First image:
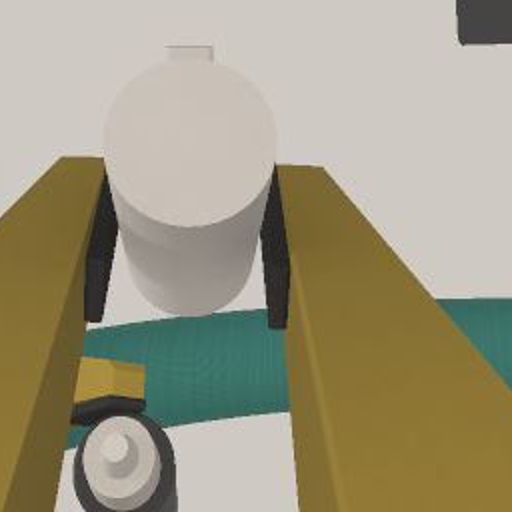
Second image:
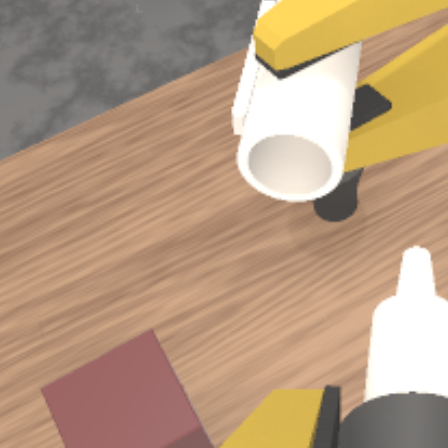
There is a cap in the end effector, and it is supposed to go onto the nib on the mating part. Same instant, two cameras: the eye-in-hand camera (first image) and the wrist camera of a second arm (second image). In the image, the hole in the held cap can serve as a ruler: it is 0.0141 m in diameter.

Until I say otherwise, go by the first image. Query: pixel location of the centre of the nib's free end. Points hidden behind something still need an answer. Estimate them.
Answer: (115, 447)
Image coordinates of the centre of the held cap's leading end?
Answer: (190, 249)
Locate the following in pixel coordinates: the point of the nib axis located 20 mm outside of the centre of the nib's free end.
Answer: (106, 427)
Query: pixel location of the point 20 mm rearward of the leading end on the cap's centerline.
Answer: (190, 206)
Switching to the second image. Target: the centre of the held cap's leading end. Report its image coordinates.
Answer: (289, 165)
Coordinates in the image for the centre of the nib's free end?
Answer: (416, 256)
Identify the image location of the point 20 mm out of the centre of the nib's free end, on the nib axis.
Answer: (418, 156)
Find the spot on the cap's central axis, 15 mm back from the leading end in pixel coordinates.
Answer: (301, 105)
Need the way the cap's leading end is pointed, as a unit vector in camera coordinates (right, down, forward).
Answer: [-0.05, 0.68, -0.73]
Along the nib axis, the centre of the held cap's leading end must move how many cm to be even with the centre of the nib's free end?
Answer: 2.8 cm
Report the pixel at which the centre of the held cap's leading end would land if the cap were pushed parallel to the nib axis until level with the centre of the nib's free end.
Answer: (270, 299)
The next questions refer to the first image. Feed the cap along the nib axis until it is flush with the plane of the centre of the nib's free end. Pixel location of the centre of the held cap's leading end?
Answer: (189, 300)
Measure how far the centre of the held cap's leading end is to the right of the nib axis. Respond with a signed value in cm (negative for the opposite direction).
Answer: 1.1
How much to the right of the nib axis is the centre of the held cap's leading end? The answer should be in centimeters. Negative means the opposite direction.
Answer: 1.1
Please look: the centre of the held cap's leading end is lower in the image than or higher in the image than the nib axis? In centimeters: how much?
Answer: 2.1 cm higher
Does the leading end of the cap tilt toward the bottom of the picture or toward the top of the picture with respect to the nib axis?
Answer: up
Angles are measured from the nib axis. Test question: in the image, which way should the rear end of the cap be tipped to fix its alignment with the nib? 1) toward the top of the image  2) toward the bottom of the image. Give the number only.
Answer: 1
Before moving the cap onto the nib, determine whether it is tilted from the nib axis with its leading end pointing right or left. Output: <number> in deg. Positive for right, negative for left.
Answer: 0.5
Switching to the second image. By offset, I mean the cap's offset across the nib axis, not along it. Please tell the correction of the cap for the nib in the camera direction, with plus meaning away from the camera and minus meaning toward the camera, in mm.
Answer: -12 mm
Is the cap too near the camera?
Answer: No
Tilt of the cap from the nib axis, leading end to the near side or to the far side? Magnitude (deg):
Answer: 0.6° to the far side
